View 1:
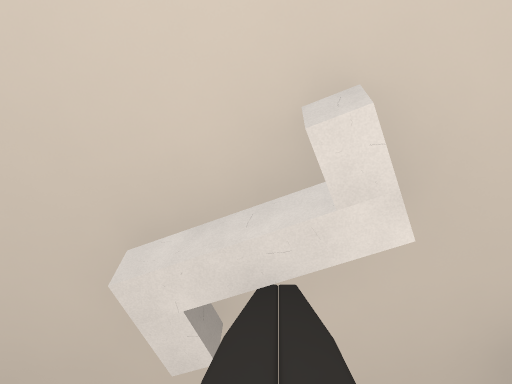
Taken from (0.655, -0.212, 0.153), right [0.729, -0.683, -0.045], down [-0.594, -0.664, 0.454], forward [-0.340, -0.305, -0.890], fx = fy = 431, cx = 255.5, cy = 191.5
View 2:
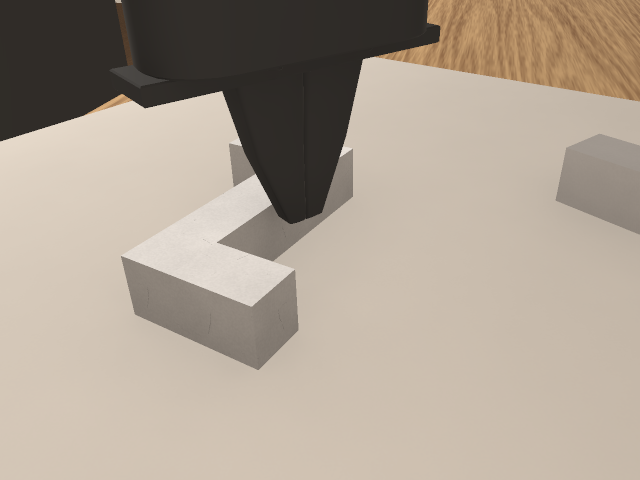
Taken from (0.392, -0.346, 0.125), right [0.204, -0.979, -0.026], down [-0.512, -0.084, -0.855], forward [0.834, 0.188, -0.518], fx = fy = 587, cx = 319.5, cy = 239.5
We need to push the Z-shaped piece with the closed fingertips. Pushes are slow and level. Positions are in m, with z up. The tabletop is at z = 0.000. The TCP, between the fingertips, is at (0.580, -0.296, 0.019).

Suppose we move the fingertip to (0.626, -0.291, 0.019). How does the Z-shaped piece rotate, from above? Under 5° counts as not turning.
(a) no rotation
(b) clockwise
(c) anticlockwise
c

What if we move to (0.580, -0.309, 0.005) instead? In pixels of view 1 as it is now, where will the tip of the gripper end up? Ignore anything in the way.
(297, 288)

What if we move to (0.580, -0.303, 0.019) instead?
(289, 301)
